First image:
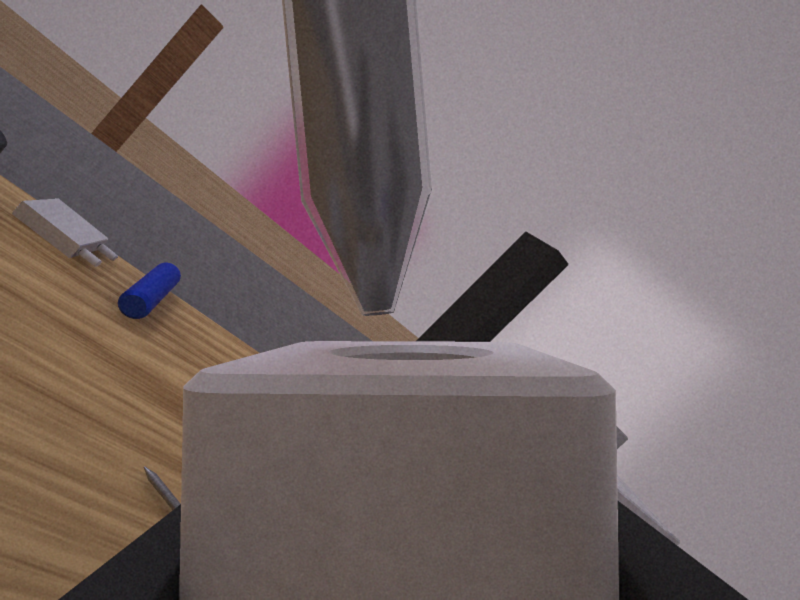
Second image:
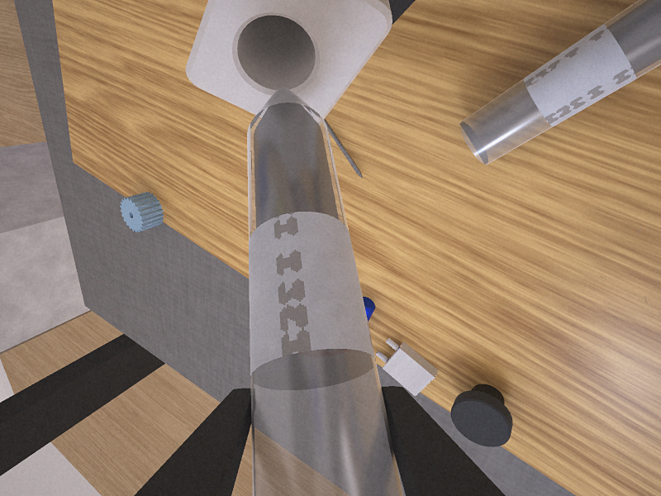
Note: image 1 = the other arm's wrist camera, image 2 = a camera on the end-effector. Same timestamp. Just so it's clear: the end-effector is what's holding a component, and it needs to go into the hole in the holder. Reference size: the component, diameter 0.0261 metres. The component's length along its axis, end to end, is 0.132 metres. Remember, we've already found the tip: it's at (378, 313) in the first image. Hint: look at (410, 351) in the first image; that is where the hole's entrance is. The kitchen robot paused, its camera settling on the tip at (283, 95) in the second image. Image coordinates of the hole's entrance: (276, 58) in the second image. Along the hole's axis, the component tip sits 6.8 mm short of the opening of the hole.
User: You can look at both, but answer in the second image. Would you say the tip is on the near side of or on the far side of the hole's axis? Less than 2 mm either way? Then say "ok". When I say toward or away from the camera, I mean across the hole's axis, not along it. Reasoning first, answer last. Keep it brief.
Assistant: The second image: tip at (283, 95), hole at (276, 58)
The first image: tip at (378, 313), hole at (410, 351)
Let g be the gap along the axis, d the offset away from the second image's camera, and s the offset to the right in the second image
s ≈ 3.7 mm
In the second image it looks 11.5 mm out along the axis: 0.51 g + 0.86 d - 0.02 s = 11.5
In the first image it looks 7.5 mm out along the axis: 1.0 g + 0.09 d - 0.03 s = 7.5
Solving: g = 6.8 mm, d = 9.4 mm
Answer: far side
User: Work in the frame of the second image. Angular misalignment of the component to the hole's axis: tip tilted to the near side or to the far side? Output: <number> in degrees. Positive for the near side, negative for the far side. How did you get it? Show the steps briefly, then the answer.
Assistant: If it were straight, the component would be seen about 35° from end-on
It's seen about 33° from end-on
Its back end leans 35 - 33 = 2° to the near side, so its tip points to the far side
Answer: -2
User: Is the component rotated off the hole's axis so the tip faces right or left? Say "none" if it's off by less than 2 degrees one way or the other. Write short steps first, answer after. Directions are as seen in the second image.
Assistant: Tip at (283, 95)
50 mm back along its center line: (295, 199)
If it were straight, that would be at (274, 203)
The difference has a component of 19.7 px right
At about 3.55 px/mm, that's 19.7 / 3.55 = 5.5 mm
Its back end leans asin(5.5 / 50) = 6° that way, so its tip points left
Answer: left
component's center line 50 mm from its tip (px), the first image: (355, 62)
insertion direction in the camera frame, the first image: [0.00, 1.00, -0.04]
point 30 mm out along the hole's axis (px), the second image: (270, 113)
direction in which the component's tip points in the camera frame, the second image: [-0.14, -0.81, 0.57]
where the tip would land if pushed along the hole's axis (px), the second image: (284, 84)
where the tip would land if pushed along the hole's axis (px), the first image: (377, 347)
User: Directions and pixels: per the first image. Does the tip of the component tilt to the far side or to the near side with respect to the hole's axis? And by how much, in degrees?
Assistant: far side, 5 degrees
